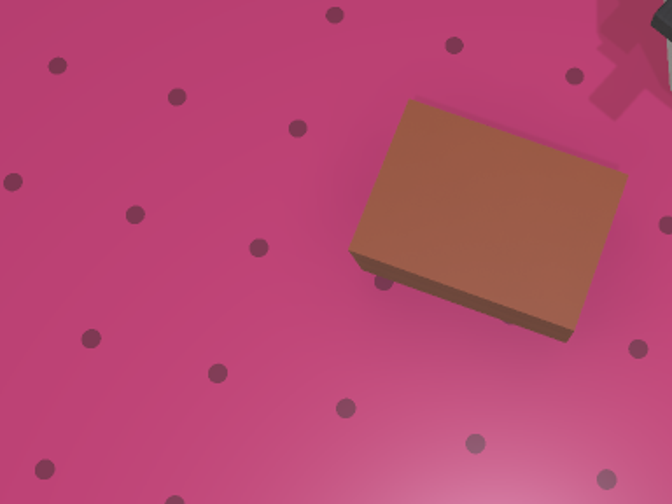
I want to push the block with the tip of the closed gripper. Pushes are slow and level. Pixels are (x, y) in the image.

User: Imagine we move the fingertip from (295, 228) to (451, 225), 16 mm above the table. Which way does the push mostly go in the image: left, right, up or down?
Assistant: right

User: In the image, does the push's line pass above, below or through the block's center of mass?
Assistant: Through it

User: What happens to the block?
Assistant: It slides along with almost no turn.
